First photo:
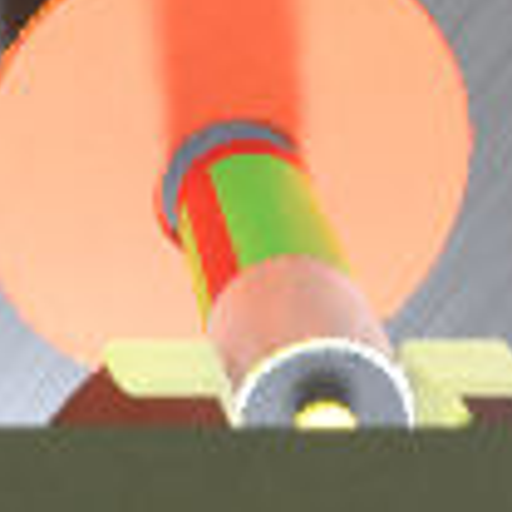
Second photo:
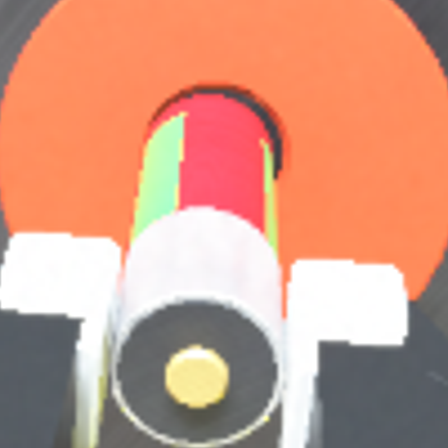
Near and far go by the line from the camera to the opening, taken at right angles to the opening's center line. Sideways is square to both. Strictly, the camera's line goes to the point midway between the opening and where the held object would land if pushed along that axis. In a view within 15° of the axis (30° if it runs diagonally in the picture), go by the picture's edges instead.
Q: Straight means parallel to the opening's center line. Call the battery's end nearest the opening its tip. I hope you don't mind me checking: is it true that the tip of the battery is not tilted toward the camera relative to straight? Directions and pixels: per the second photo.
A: No

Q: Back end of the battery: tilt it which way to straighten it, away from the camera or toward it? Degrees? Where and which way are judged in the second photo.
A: Toward the camera, 3°

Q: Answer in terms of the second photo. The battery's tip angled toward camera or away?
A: toward

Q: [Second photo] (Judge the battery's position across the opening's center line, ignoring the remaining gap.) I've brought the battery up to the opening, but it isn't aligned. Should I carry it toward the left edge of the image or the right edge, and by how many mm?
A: The right edge, 0.9 mm

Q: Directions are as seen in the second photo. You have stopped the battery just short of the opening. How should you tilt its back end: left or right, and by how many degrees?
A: Left, 6°

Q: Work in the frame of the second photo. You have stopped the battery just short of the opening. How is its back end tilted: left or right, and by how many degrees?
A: Right, 6°
